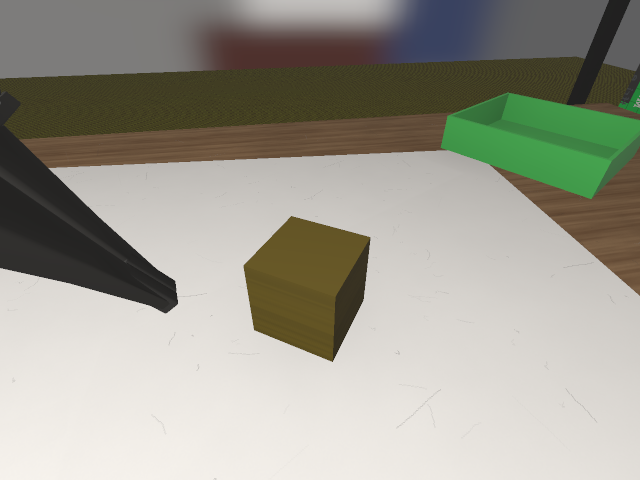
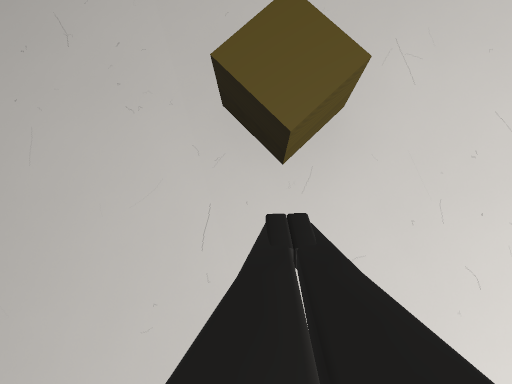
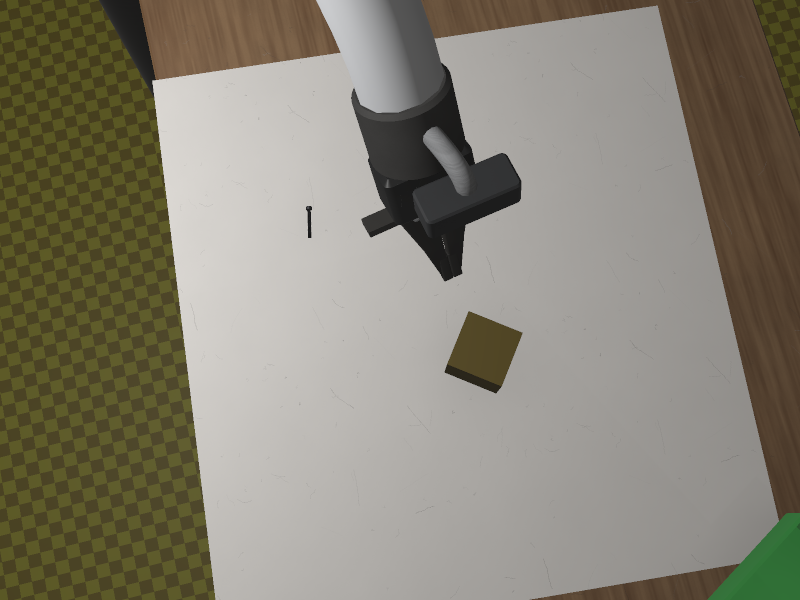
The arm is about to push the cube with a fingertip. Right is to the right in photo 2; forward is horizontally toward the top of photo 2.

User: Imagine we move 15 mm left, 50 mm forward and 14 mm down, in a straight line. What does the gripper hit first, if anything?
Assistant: The cube

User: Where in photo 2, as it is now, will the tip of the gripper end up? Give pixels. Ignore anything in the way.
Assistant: [246, 112]

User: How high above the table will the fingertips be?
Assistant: 20 mm

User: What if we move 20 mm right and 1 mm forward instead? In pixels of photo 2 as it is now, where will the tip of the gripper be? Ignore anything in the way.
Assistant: [341, 219]

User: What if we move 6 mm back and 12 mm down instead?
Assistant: [284, 241]

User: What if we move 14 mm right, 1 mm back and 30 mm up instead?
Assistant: [346, 213]

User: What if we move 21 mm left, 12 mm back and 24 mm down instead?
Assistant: [233, 256]

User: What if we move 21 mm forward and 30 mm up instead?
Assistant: [293, 137]
